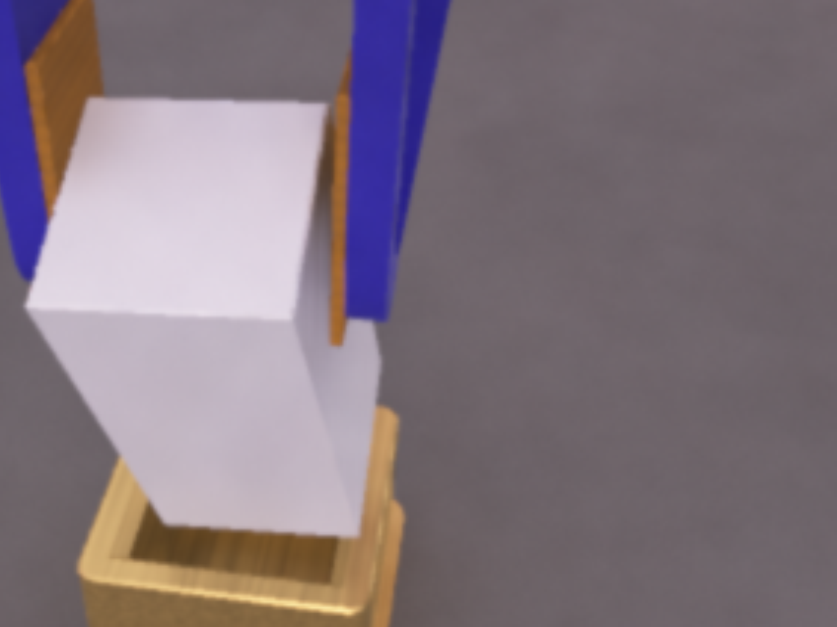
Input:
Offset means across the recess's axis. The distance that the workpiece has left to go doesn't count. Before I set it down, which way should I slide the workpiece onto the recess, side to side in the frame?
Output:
Left
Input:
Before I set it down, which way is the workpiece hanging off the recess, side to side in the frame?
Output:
Right
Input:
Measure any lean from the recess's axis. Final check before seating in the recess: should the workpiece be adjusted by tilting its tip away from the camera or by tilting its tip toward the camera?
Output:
It should be adjusted by tilting its tip 18° toward the camera.
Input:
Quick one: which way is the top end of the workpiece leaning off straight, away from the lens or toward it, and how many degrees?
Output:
Toward the lens, 18°
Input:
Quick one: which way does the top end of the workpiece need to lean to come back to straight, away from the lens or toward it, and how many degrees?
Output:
Away from the lens, 18°
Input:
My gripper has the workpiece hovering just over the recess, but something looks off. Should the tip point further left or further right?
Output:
Further left.
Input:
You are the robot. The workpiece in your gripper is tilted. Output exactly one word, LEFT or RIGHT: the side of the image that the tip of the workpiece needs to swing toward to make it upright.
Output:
LEFT
